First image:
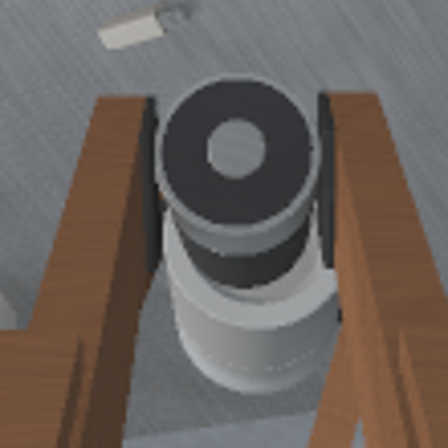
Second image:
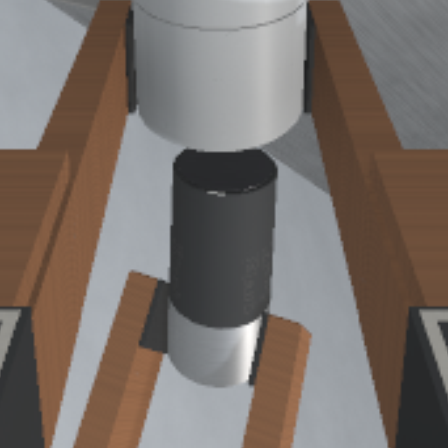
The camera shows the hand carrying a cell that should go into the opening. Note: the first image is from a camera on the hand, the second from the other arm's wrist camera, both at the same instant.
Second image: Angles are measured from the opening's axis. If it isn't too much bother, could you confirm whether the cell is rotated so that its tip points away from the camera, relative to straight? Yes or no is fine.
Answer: Yes
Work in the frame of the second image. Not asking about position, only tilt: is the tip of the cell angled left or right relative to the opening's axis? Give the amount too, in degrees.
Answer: Right, 2°
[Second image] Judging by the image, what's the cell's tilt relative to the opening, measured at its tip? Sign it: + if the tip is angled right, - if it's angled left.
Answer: 2°
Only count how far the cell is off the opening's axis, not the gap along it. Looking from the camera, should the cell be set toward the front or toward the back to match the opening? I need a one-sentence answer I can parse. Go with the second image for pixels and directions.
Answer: It should be set toward the back.
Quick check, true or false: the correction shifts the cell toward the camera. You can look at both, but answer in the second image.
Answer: False
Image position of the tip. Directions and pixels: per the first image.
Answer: [244, 221]
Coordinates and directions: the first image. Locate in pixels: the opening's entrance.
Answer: [258, 230]
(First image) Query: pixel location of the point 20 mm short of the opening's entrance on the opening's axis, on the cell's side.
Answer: [259, 190]
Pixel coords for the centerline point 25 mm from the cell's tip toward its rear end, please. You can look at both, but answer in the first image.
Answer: [241, 190]
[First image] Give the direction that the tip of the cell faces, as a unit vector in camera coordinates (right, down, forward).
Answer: [0.03, 0.44, 0.90]
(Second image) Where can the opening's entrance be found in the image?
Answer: [219, 99]
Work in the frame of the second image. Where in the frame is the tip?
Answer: [225, 164]
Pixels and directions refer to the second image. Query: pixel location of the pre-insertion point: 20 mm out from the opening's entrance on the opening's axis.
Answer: [219, 166]
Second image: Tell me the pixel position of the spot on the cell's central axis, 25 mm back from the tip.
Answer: [221, 257]
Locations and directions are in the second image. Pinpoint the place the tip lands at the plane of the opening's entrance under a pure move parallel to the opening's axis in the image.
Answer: [225, 111]
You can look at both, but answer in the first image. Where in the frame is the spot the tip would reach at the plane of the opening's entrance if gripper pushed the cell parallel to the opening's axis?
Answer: [244, 250]
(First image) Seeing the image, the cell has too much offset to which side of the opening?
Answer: The left
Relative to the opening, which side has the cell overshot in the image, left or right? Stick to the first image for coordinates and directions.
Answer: Left
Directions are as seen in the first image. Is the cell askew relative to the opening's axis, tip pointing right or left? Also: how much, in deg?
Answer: Right, 1°
